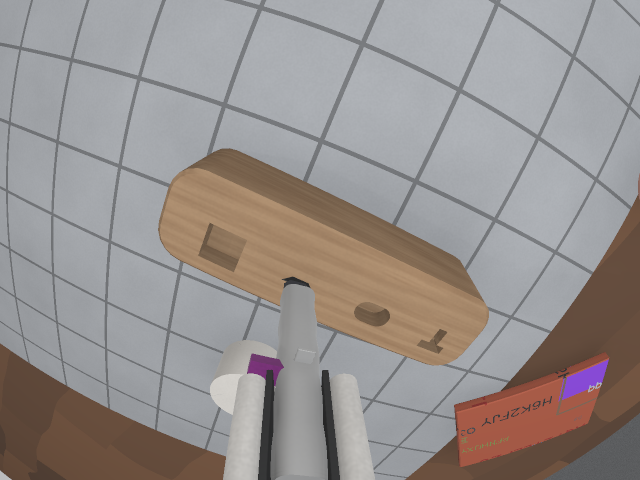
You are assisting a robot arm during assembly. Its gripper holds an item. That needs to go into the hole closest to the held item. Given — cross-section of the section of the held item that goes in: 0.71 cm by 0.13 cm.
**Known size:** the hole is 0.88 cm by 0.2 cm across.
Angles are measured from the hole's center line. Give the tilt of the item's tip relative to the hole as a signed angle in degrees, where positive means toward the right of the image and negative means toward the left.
-5.8°
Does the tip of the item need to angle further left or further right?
Further right
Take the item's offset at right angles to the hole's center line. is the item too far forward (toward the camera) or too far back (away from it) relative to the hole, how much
too far forward, 2.1 mm
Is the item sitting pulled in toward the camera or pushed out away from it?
Pulled in toward the camera, 2.1 mm.
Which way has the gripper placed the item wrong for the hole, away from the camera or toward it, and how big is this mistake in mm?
Toward the camera, 2.1 mm.
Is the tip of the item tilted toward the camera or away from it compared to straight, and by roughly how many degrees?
Away from the camera, 2.3°
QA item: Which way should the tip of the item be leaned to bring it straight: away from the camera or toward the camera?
The tip should be leaned 2.3° toward the camera.
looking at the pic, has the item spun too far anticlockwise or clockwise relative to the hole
anticlockwise
